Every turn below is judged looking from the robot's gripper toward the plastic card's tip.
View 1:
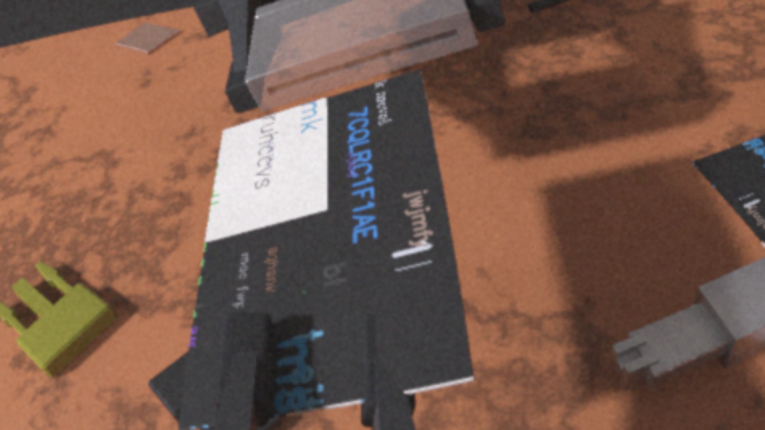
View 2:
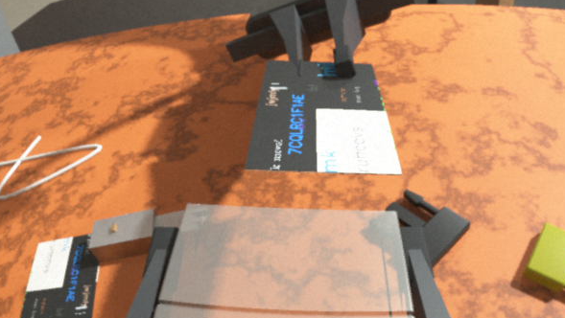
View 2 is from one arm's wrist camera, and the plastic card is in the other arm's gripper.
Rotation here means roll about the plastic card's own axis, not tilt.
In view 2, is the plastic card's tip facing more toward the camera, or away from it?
toward
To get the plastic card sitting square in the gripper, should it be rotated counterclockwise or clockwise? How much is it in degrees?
21.9 deg clockwise
